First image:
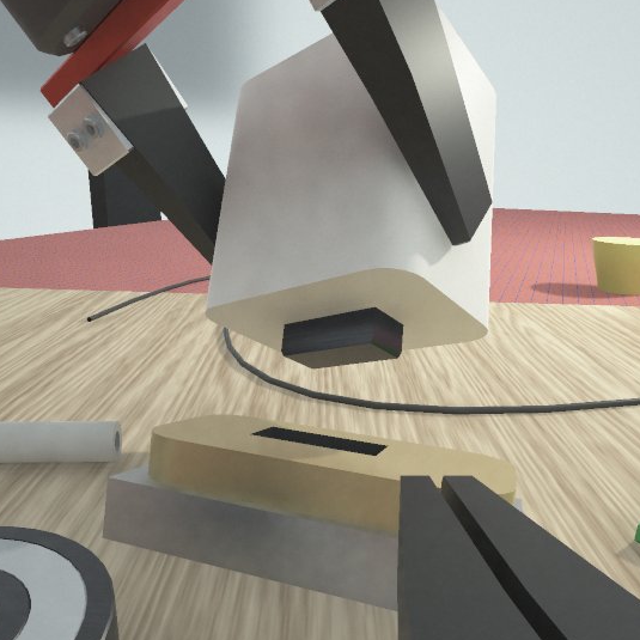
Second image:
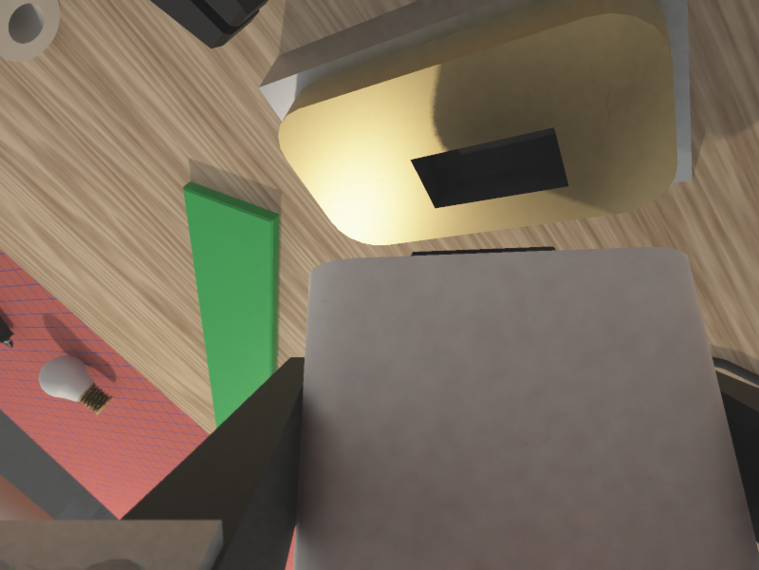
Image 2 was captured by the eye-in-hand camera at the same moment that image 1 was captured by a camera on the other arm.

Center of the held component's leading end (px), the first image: (339, 357)
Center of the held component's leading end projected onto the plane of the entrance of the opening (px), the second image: (491, 192)
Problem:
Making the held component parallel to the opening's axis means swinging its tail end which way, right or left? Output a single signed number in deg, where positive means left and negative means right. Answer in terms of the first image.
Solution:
-1
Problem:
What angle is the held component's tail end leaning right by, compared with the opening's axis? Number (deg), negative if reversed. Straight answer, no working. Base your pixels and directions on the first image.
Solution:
-1
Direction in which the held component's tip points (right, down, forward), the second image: [0.00, -0.93, 0.36]
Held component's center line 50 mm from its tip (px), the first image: (357, 167)
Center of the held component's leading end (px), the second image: (479, 261)
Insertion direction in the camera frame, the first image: [-0.11, 0.99, 0.10]
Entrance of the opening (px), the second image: (487, 172)
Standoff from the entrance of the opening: 18.8 mm
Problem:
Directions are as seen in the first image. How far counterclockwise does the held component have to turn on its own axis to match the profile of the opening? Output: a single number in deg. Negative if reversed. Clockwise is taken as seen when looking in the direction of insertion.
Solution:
23
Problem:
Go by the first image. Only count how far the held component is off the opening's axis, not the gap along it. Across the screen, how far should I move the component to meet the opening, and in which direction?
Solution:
2.1 mm to the left
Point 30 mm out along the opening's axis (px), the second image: (465, 292)
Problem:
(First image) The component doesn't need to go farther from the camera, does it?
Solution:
No, it doesn't.
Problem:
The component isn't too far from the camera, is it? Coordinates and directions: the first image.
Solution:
Yes, it is.
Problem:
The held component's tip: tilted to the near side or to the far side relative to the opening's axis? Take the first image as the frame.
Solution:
Near side
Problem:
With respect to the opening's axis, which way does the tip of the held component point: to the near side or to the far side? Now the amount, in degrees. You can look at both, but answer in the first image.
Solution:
Near side, 20 deg
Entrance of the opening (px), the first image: (320, 440)
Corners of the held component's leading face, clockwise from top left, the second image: (412, 251), (553, 246), (540, 270), (414, 274)
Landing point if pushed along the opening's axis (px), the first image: (329, 437)
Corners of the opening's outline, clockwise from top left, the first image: (249, 434), (272, 426), (388, 445), (375, 456)
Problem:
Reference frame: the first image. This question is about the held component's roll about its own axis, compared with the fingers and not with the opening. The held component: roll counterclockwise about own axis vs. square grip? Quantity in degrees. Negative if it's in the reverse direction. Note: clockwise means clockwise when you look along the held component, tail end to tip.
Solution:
5
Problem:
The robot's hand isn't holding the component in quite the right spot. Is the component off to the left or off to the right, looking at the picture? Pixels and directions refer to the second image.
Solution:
It's off to the right.
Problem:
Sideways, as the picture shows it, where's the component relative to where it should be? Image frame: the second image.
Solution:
Too far right
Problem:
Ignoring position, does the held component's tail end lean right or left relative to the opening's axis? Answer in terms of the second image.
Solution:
Right
